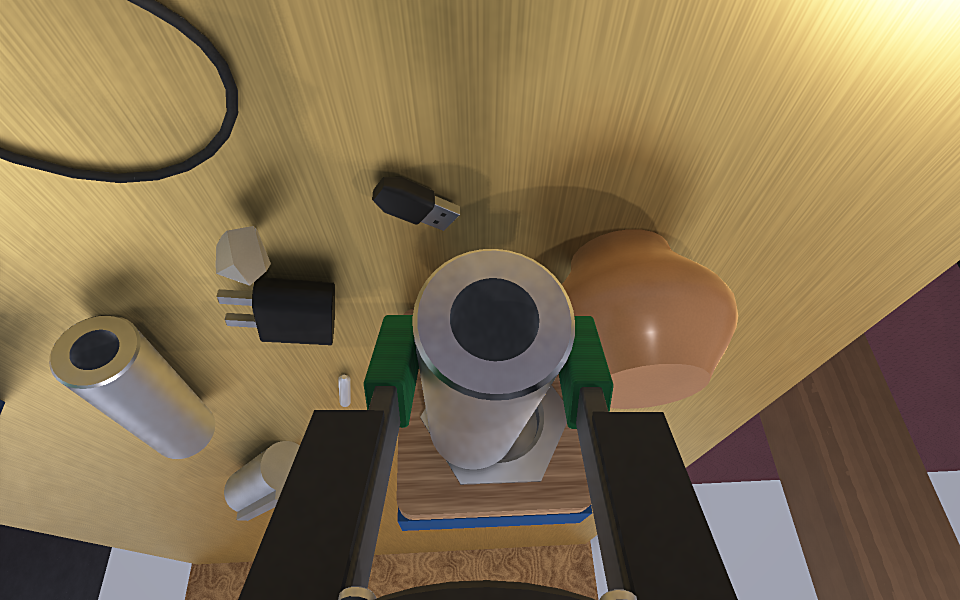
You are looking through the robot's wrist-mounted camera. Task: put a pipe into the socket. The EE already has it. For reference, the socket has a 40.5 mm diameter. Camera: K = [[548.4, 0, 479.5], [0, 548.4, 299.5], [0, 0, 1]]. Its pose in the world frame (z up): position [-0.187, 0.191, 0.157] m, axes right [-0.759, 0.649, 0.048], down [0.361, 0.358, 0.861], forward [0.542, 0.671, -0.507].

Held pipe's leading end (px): (473, 424)
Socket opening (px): (496, 414)
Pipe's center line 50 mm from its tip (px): (478, 396)
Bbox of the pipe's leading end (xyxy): [429, 381, 516, 469]
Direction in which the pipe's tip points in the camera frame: [-0.05, 0.41, 0.91]
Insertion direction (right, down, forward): [-0.05, 0.51, 0.86]
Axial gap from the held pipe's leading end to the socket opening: 5.5 mm
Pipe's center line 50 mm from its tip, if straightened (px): (478, 381)
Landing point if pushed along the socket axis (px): (472, 427)
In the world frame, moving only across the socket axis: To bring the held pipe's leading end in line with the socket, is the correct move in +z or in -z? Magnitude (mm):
-z, 5.9 mm
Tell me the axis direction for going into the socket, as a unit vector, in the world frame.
[0.69, 0.73, 0.00]
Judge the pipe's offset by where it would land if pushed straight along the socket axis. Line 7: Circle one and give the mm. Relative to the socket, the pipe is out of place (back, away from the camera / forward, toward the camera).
Forward, toward the camera, 8.3 mm
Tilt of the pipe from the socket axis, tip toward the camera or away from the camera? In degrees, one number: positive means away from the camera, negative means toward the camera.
6
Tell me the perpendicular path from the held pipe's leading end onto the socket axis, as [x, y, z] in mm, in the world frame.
[-8.3, 7.8, -5.9]
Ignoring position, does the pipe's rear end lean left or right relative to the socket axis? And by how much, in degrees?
Right, 1 degree
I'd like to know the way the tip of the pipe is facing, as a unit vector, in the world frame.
[0.68, 0.72, -0.11]
